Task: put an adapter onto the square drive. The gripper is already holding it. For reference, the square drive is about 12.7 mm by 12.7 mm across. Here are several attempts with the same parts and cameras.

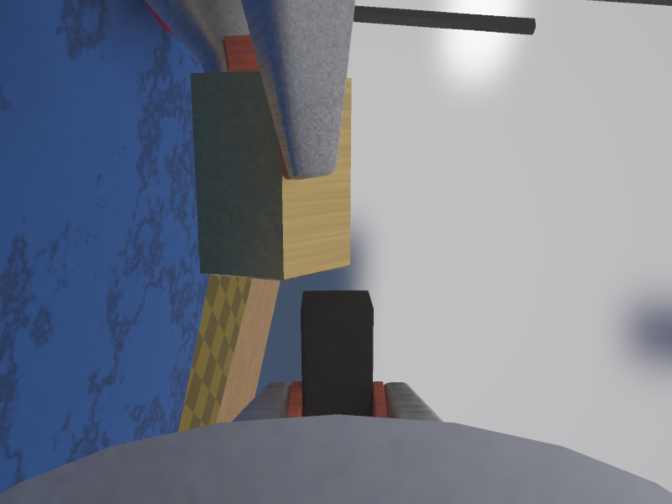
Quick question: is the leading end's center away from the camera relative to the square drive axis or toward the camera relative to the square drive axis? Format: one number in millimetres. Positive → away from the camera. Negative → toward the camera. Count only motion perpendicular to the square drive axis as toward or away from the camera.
-4.4
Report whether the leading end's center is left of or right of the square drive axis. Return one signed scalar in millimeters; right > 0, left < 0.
-11.2
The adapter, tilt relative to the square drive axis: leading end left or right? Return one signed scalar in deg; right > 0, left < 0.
0
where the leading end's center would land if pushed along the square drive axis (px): (273, 308)
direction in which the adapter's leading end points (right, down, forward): [0.00, 0.98, 0.20]

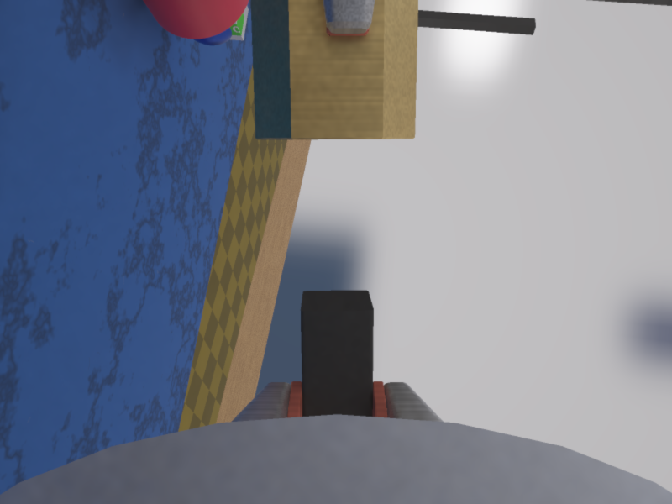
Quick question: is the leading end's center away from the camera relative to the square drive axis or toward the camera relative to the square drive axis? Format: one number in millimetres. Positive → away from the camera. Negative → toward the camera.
0.0
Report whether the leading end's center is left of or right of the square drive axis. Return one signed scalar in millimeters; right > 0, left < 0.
0.0
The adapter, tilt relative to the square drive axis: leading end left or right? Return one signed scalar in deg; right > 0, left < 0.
0
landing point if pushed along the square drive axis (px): (336, 300)
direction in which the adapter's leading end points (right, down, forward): [0.00, 0.98, 0.20]

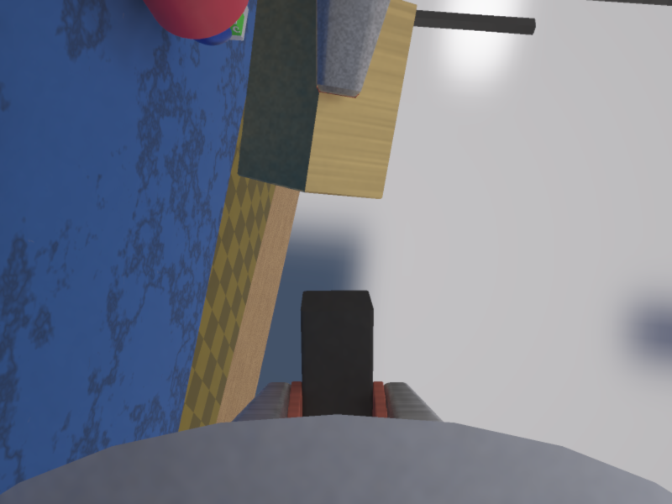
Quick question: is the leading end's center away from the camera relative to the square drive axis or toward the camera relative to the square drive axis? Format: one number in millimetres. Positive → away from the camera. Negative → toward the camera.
-0.3
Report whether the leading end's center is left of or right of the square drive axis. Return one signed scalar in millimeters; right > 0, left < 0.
-3.9
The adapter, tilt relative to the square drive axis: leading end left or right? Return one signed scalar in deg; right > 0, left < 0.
-9
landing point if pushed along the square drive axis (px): (315, 300)
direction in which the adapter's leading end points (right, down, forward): [-0.16, 0.96, 0.23]

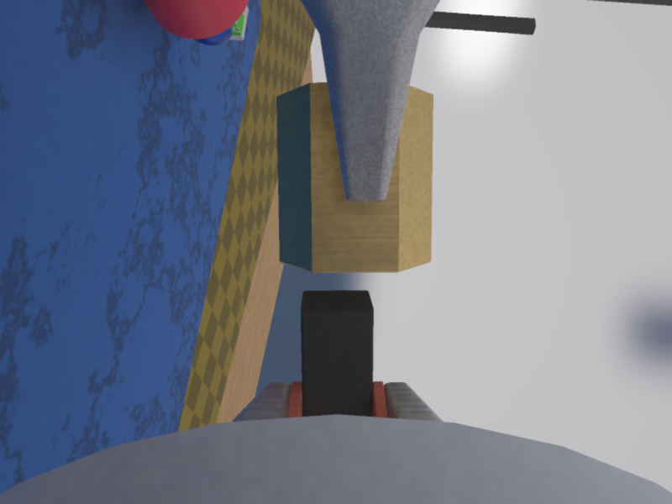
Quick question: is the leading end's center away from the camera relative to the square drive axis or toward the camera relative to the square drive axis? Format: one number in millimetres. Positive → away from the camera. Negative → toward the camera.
+0.4
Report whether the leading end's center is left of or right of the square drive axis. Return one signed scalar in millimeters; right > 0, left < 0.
+3.4
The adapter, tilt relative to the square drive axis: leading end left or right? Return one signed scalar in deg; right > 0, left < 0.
0
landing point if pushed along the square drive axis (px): (354, 299)
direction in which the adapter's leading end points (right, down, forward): [0.01, 0.99, 0.11]

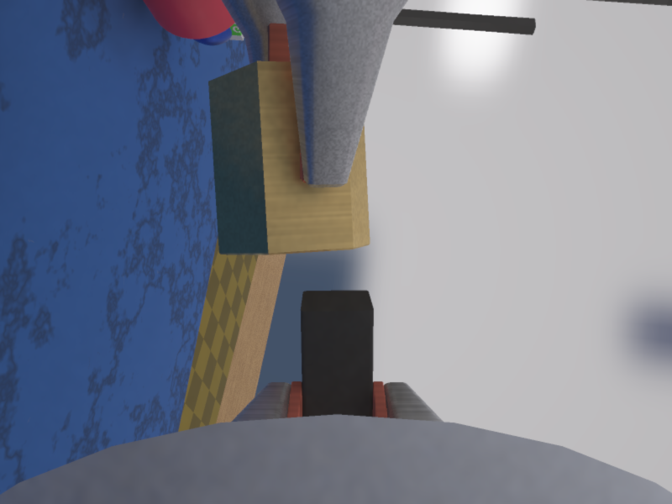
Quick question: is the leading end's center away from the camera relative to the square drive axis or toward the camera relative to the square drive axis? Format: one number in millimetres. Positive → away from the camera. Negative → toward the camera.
0.0
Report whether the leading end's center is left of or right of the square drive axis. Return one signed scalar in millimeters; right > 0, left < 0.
-6.9
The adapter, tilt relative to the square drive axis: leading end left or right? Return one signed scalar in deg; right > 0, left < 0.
+2
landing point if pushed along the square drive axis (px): (298, 300)
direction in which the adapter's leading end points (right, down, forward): [0.05, 1.00, 0.05]

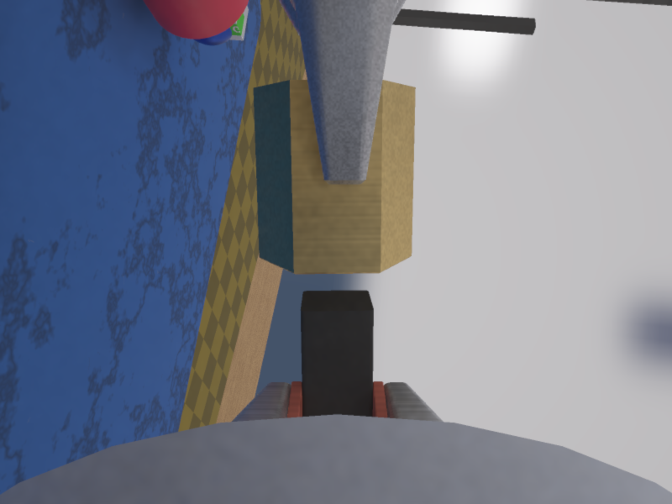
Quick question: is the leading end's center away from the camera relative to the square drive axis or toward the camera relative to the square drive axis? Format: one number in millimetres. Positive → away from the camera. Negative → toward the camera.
0.0
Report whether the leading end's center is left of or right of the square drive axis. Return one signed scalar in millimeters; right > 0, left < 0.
-0.1
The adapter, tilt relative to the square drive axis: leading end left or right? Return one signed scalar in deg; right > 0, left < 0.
0
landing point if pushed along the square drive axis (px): (335, 300)
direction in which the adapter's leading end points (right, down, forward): [0.01, 0.98, 0.20]

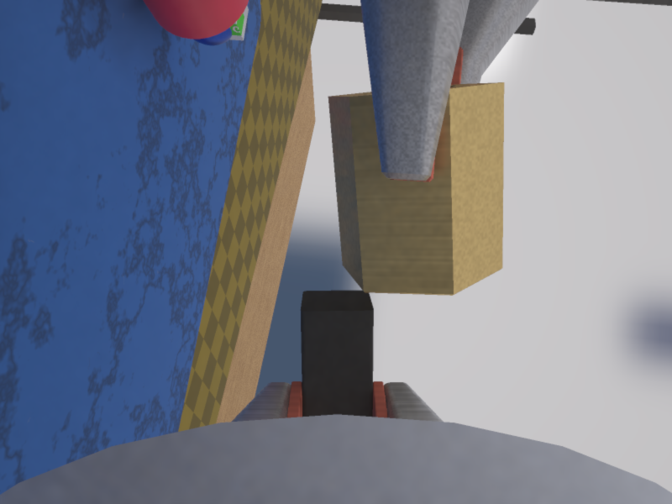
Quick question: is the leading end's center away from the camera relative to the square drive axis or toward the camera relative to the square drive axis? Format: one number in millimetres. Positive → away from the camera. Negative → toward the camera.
-3.6
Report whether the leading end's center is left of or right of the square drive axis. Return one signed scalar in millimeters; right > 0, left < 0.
+14.6
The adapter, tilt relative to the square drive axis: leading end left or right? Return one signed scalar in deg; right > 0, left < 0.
+4
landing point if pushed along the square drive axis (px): (418, 307)
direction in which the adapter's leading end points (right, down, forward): [0.08, 0.95, 0.30]

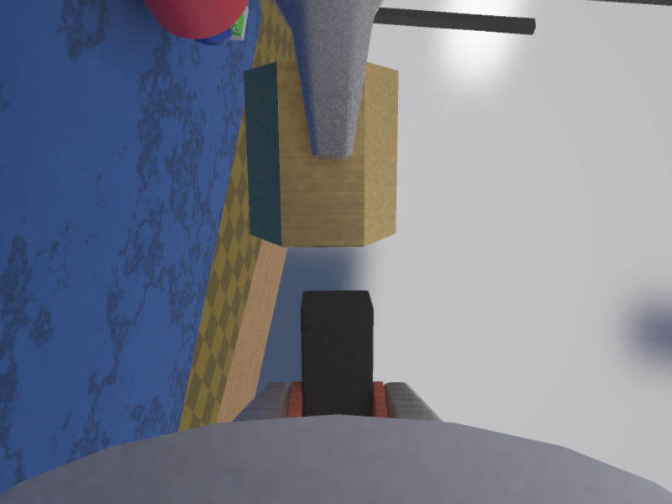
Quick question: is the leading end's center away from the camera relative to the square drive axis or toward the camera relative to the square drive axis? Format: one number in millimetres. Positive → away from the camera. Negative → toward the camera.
+5.3
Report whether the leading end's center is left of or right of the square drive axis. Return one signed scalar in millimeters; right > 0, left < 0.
-2.4
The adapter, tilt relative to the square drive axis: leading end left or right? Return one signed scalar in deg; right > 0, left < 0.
0
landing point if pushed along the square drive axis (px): (323, 292)
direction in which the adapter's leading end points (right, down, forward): [0.00, 0.98, 0.20]
